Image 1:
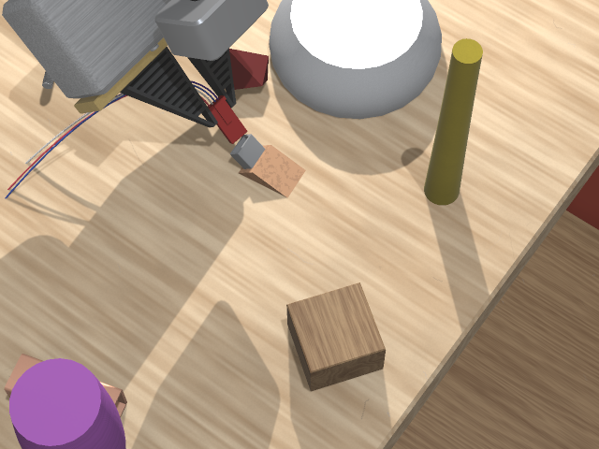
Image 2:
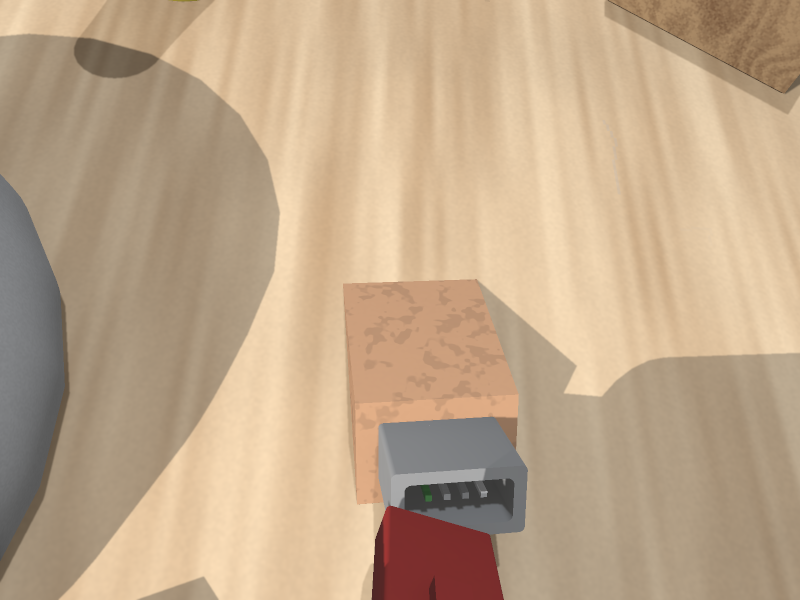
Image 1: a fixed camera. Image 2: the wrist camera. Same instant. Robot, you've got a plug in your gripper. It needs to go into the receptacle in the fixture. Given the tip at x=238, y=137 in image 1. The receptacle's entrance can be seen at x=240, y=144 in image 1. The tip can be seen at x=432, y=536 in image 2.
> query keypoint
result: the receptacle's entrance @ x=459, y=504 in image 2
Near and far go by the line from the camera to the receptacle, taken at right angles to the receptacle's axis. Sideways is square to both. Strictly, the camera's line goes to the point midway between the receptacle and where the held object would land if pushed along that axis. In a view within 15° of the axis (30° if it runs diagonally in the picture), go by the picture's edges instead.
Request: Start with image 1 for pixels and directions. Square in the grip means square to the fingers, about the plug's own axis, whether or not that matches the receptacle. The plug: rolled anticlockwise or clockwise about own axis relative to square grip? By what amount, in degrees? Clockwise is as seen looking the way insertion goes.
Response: 18° clockwise

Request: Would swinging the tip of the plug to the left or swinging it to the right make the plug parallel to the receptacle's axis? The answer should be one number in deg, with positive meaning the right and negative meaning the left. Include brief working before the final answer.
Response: Tip at x=238, y=137
20 mm back along its center line: x=218, y=108
If it were straight, that would be at x=215, y=112
The difference has a component of 4.5 px to the right
At about 1.88 px/mm, that's 4.5 / 1.88 = 2.4 mm
Its rear end leans asin(2.4 / 20) = 7° that way, so its tip points to the left
Answer: 7

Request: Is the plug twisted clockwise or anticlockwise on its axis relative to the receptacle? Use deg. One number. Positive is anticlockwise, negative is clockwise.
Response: -18

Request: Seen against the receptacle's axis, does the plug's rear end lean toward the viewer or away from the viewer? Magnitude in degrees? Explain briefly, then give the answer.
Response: If it were straight, the plug would be seen about 66° from end-on
It's seen about 70° from end-on
Its rear end leans 70 - 66 = 4° away from the viewer, so its tip points toward the viewer
Answer: 4° away

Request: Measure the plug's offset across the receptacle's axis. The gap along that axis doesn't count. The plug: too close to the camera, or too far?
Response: Too far

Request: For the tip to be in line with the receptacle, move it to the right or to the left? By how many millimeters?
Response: 1.8 mm left
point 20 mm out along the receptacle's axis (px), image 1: x=216, y=119
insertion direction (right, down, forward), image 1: [0.61, 0.64, 0.48]
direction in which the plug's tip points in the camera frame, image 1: [0.54, 0.74, 0.42]
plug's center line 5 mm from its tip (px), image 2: x=435, y=568
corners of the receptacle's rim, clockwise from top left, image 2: x=404, y=486, x=514, y=478, x=512, y=521, x=404, y=530
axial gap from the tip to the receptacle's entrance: 2.0 mm
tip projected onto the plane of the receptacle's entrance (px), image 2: x=429, y=525
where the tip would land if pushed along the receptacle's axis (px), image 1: x=241, y=139

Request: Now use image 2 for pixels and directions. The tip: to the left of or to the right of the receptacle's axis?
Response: left

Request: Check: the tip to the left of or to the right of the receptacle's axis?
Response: left

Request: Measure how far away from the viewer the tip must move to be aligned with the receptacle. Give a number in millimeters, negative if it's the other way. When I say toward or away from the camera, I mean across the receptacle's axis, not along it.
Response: -1.1
